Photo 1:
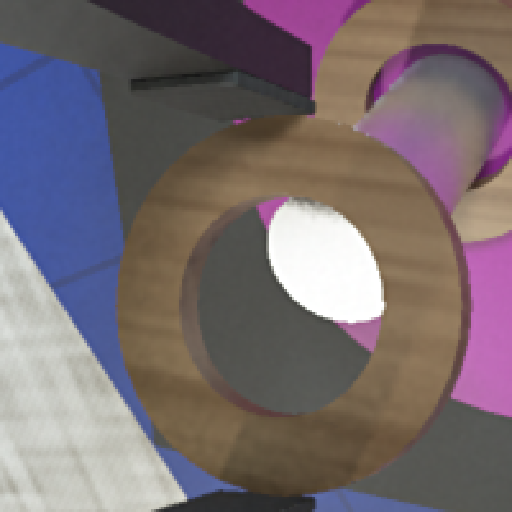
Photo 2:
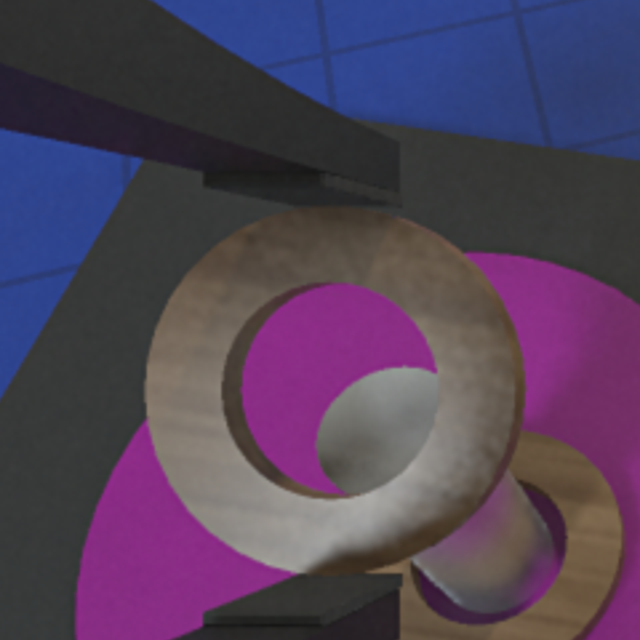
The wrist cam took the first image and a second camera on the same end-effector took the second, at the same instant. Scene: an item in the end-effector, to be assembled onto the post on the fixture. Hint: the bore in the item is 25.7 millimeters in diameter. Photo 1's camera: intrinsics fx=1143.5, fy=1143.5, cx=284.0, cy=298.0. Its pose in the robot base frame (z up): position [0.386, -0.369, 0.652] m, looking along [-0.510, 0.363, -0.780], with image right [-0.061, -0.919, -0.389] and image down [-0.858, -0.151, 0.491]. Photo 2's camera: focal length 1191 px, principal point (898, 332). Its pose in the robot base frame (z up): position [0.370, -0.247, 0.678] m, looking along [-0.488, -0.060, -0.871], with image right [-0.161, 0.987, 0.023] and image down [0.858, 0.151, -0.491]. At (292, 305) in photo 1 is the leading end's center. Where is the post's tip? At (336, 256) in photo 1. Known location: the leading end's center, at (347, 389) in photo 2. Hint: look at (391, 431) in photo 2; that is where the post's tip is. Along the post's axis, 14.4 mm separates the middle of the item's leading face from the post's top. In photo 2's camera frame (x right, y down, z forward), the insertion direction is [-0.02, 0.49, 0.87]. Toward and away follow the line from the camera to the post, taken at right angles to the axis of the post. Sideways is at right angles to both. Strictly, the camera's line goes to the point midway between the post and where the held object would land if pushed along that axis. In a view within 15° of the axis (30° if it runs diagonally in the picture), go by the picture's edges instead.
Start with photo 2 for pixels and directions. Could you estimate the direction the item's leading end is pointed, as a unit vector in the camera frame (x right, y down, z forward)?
[0.00, 0.00, 1.00]
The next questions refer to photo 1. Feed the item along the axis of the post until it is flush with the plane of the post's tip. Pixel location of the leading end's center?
(335, 249)
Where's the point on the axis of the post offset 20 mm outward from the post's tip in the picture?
(275, 337)
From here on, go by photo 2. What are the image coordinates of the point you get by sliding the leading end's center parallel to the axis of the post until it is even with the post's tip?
(388, 438)
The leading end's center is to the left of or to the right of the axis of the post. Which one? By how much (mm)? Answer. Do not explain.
1 mm left
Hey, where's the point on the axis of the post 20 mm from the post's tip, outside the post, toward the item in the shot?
(332, 360)
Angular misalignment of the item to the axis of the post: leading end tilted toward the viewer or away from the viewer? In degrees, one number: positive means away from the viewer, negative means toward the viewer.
21.2
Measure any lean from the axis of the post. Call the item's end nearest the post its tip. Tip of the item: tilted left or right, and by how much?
Right by 20.9°
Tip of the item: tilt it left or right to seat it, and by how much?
Left by 20.9°
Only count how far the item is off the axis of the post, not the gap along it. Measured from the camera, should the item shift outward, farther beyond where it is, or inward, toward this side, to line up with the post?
Outward
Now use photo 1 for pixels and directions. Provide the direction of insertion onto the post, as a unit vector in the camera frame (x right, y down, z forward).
[0.39, -0.49, 0.78]
